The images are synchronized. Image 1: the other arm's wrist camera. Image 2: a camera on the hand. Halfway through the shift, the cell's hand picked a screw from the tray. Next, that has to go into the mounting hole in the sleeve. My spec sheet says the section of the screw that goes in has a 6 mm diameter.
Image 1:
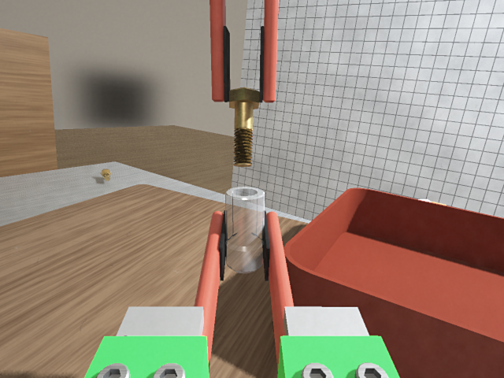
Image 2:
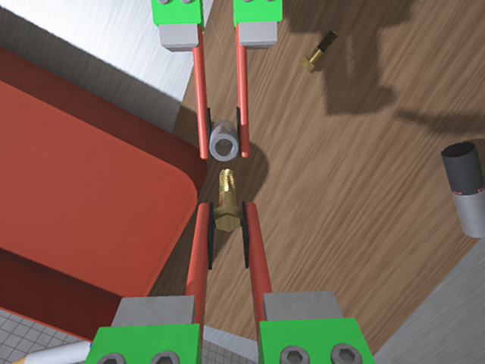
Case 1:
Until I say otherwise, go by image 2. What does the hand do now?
Swing the screw's back end 21° towards the camera, pivoting on its tip. Shift the screw 1.1 mm left and 8.8 mm towards the camera. Then slide it straight in.
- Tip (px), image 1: [242, 165]
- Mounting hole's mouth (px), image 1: [244, 192]
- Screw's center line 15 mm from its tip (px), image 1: [243, 118]
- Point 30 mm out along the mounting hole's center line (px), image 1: [245, 82]
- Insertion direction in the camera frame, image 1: [-0.01, 0.96, 0.29]
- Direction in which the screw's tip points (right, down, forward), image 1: [-0.02, 1.00, -0.08]
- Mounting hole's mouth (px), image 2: [224, 147]
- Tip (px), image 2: [227, 174]
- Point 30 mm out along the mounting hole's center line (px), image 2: [224, 179]
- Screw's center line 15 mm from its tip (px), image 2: [227, 204]
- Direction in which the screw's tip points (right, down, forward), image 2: [-0.04, -0.72, 0.69]
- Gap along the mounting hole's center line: 5.7 mm
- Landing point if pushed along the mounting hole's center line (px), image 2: [227, 168]
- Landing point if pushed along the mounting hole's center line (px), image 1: [242, 183]
